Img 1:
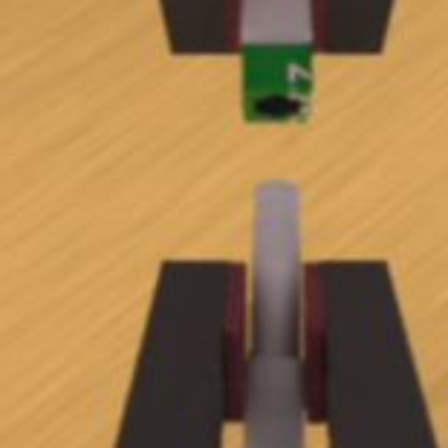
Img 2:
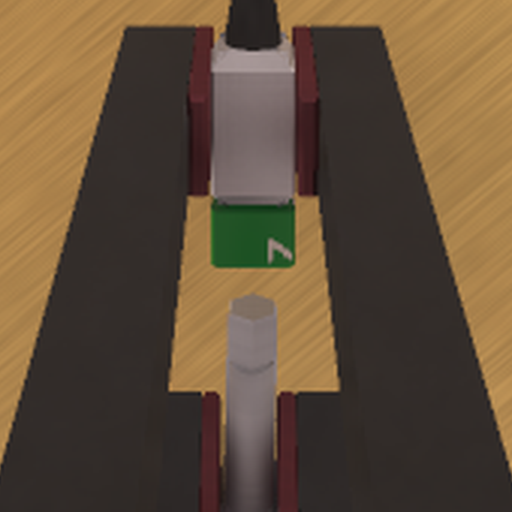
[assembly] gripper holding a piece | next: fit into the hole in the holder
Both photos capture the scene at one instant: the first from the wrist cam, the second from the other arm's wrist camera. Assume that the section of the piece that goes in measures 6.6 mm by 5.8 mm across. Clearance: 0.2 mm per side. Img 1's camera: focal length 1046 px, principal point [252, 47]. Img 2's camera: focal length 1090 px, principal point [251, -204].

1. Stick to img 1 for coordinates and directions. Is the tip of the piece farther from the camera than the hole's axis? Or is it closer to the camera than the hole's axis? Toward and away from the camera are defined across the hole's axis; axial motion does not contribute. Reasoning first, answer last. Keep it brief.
Img 1: tip at [276, 187], hole at [276, 106]
Img 2: tip at [252, 306], hole at [253, 246]
Let g be the gap along the axis, d the offset away from img 1's camera, and s the offset to the right in img 1
s ≈ -0.1 mm
In img 1 it looks 10.5 mm out along the axis: 0.89 g + 0.46 d = 10.5
In img 2 it looks 6.6 mm out along the axis: 0.89 g - 0.46 d = 6.6
Solving: g = 9.6 mm, d = 4.2 mm
So: farther
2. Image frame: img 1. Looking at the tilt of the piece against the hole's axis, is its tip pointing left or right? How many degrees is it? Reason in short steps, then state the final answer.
Tip at [276, 187]
20 mm back along its center line: [275, 343]
If it were straight, that would be at [277, 343]
The difference has a component of 2.6 px left
At about 8.37 px/mm, that's 2.6 / 8.37 = 0.3 mm
Its rear end leans asin(0.3 / 20) = 1° that way, so its tip points right
So: right, 1°
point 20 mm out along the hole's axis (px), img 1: [278, 254]
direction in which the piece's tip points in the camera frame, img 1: [0.02, -0.87, 0.50]
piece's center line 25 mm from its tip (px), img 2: [249, 503]
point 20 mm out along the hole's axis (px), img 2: [253, 412]
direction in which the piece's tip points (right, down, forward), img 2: [0.02, -0.99, -0.10]
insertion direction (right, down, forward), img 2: [0.00, -1.00, -0.09]
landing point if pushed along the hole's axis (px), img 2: [252, 229]
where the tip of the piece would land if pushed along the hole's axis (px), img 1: [276, 120]
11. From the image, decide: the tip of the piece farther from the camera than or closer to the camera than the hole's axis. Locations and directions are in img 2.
farther
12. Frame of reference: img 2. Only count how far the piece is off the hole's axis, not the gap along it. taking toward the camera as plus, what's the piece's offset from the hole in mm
-4.2 mm
